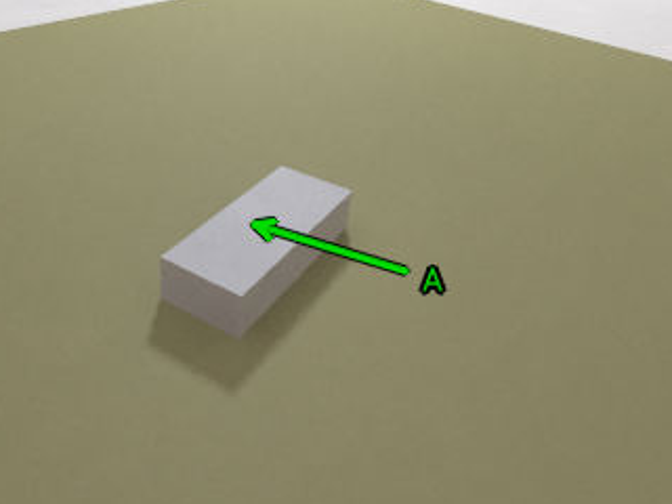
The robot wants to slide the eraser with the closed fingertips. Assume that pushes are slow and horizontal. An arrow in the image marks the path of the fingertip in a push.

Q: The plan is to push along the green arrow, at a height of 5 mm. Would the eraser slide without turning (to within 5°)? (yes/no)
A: no
